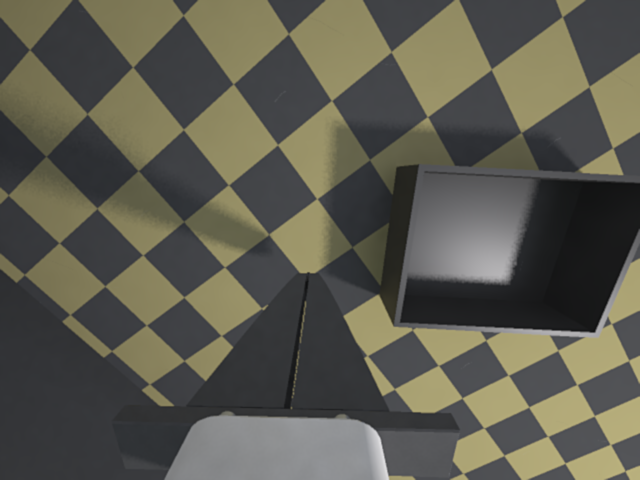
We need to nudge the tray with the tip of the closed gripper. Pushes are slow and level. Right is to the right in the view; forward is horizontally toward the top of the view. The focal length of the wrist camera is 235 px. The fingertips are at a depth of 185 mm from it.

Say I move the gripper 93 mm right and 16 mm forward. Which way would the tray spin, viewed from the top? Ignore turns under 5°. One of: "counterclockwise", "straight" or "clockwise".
straight

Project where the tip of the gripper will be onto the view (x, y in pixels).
(429, 264)

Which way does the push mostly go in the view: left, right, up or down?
right

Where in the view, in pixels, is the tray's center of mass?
(487, 246)
